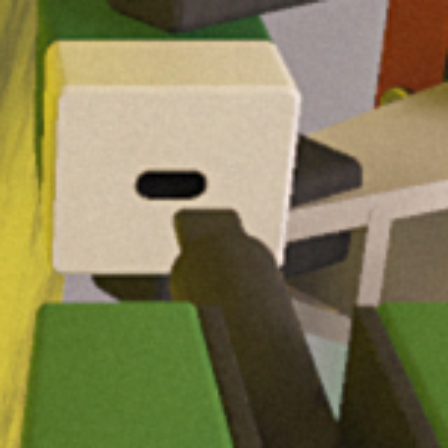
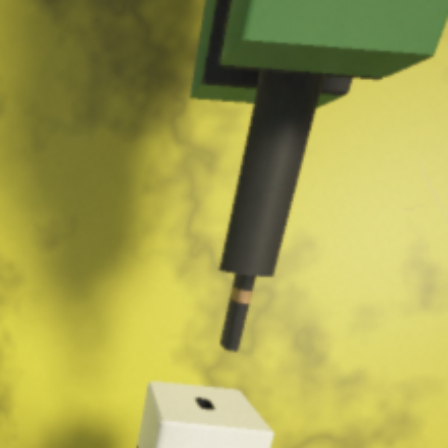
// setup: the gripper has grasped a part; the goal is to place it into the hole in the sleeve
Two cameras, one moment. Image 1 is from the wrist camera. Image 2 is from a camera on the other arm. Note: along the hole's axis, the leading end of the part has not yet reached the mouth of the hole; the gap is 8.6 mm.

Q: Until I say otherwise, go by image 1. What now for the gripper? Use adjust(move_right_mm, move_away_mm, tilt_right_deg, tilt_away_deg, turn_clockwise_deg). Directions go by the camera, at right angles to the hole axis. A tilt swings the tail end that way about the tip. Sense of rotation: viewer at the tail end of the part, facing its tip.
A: adjust(-1.7, 0.5, 0, 0, 0)
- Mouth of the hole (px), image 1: (171, 184)
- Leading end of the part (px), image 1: (205, 218)
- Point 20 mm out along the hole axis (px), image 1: (204, 304)
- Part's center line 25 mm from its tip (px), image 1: (259, 393)
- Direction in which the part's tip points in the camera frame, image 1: [0.00, -0.54, 0.84]
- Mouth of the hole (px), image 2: (204, 403)
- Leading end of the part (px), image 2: (228, 347)
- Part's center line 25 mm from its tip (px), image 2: (279, 128)
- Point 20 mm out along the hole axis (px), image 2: (238, 255)
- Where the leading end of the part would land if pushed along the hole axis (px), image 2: (214, 407)
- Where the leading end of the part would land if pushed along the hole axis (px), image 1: (190, 171)

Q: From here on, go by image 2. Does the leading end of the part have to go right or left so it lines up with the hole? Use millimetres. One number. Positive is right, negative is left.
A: -1.4
